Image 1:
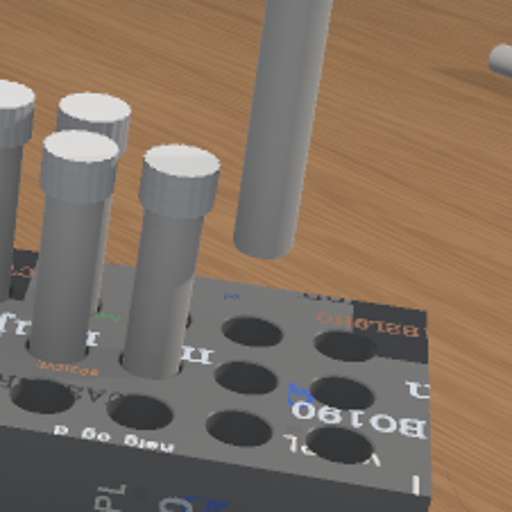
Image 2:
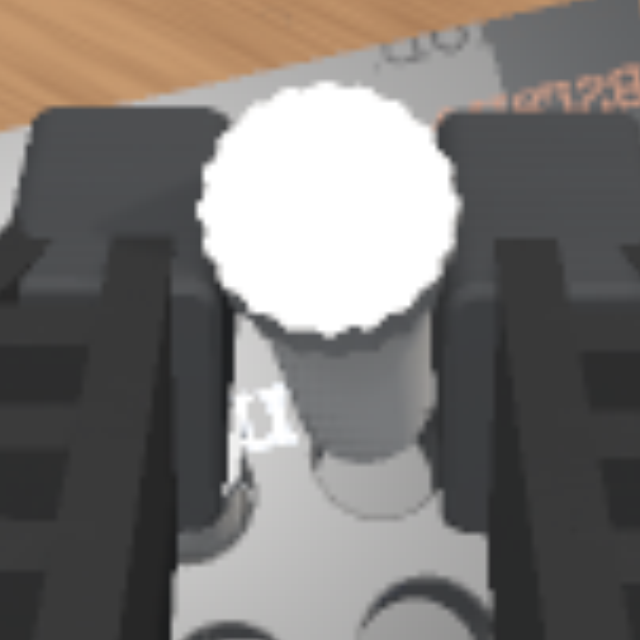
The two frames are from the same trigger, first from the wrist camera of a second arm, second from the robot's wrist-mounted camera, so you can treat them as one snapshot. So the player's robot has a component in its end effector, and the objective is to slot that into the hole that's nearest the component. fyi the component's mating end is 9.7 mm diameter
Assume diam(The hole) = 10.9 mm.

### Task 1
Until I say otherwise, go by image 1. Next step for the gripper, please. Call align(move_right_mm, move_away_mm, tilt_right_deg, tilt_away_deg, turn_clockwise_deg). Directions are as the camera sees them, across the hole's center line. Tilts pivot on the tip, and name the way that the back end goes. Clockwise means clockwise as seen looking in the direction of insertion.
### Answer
align(1.4, -1.4, 2, -1, 0)

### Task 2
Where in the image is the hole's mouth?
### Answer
[245, 376]

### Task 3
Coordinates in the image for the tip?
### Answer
[262, 246]

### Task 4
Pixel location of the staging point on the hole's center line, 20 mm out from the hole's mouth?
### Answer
[266, 271]

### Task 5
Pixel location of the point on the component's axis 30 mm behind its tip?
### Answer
[289, 67]

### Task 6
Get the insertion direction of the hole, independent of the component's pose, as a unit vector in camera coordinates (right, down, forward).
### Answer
[-0.06, 0.80, 0.60]

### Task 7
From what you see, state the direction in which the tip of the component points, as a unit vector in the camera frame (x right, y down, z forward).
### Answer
[-0.02, 0.81, 0.58]

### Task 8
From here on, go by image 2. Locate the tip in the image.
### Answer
[362, 398]

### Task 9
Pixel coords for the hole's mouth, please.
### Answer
[379, 449]

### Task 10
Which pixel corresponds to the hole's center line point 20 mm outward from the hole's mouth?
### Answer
[384, 419]

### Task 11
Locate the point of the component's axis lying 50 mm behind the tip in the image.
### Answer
[339, 270]

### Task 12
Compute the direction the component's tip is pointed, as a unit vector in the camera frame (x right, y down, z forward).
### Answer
[0.09, 0.27, 0.96]

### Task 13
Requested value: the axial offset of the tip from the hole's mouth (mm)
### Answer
23.5 mm

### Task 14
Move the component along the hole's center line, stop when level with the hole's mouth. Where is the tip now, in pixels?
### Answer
[359, 436]

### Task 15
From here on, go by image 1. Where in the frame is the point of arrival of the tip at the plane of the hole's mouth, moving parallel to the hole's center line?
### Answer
[238, 371]

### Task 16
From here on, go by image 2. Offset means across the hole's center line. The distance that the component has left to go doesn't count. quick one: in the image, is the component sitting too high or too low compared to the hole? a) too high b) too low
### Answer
a

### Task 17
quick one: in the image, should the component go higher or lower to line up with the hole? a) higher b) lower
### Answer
b
